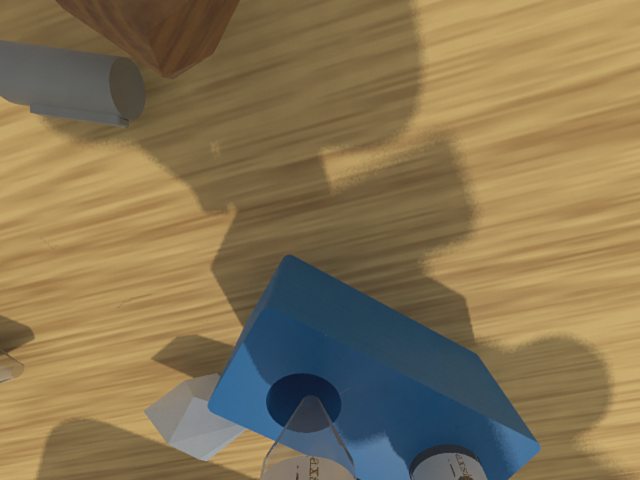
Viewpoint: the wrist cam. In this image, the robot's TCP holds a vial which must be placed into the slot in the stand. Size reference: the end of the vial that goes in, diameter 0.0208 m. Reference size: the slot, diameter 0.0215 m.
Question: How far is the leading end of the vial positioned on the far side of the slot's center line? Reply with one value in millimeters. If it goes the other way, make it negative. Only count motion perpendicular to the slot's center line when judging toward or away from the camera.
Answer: -1.1
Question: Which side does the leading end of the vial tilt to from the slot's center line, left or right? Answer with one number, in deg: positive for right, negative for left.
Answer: -2
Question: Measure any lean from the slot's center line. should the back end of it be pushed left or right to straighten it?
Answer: left
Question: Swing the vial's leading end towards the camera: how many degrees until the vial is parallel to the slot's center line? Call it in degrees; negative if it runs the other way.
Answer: 0
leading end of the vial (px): (311, 402)
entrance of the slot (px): (303, 404)
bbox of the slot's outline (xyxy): [266, 373, 341, 432]
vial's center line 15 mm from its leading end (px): (309, 454)
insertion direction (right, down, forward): [0.03, -0.31, 0.95]
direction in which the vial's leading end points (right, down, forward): [0.00, -0.31, 0.95]
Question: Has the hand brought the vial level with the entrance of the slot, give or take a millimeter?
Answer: yes
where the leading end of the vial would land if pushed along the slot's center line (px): (311, 401)
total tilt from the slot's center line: 2 degrees
